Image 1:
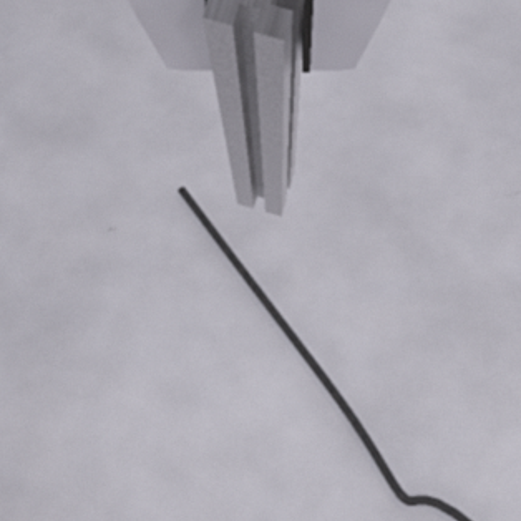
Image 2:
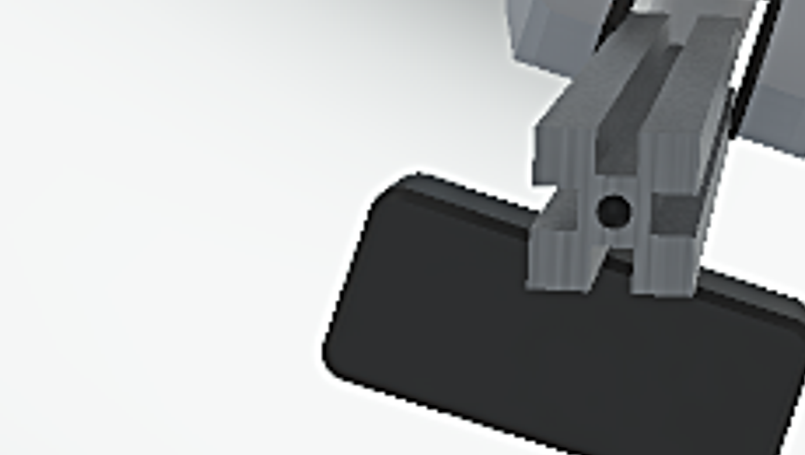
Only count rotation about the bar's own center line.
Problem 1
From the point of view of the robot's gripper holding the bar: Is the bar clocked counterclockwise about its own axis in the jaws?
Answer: no
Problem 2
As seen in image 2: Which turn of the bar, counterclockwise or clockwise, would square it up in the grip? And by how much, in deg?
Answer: clockwise, 16°
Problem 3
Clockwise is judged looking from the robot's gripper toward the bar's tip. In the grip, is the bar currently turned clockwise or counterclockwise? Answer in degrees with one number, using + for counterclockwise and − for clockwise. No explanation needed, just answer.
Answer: -16
